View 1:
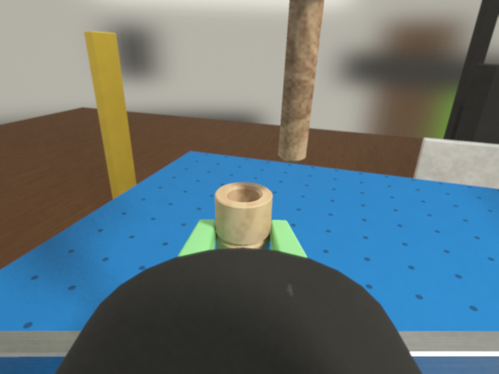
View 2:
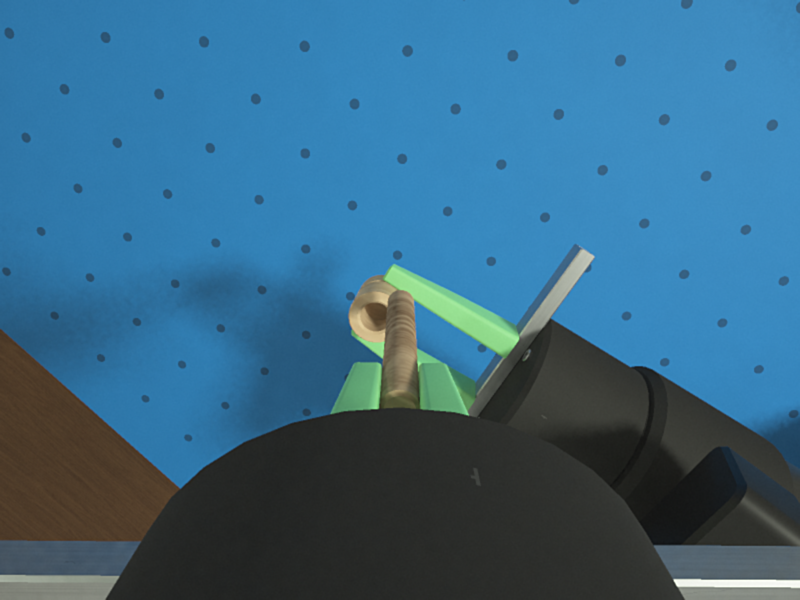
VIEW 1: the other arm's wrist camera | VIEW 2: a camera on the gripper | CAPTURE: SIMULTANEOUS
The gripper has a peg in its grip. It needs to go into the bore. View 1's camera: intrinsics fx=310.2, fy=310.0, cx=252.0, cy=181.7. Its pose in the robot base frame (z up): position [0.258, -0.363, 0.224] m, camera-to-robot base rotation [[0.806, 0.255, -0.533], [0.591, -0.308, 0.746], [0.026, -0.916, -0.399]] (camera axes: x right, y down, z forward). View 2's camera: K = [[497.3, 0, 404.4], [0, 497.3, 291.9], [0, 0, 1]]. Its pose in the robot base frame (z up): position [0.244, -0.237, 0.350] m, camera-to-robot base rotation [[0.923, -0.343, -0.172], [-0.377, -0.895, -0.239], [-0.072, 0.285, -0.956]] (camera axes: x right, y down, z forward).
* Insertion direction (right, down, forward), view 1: [-0.03, 0.91, 0.41]
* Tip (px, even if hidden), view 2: (400, 301)
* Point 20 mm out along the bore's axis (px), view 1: (244, 137)
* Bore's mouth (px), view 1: (243, 193)
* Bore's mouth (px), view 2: (375, 317)
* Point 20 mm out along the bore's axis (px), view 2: (367, 338)
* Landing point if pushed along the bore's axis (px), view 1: (288, 198)
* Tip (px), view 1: (291, 157)
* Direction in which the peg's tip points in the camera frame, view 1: [-0.03, 0.88, 0.48]
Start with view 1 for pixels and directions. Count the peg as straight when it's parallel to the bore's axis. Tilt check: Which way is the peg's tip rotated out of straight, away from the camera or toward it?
The tip is rotated 5° away from the camera.
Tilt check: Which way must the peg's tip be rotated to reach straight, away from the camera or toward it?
The tip must be rotated 5° toward the camera.
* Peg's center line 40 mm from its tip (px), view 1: (305, 16)
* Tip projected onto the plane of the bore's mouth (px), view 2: (403, 288)
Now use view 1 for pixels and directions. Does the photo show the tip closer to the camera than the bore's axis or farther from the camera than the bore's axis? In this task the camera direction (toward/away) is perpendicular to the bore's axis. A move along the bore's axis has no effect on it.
Closer
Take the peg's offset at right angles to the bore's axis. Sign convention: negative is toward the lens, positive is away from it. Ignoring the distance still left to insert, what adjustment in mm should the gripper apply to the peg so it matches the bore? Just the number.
2.2
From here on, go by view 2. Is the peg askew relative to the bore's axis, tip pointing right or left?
Left
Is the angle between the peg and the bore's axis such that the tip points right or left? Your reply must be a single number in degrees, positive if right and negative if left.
-4
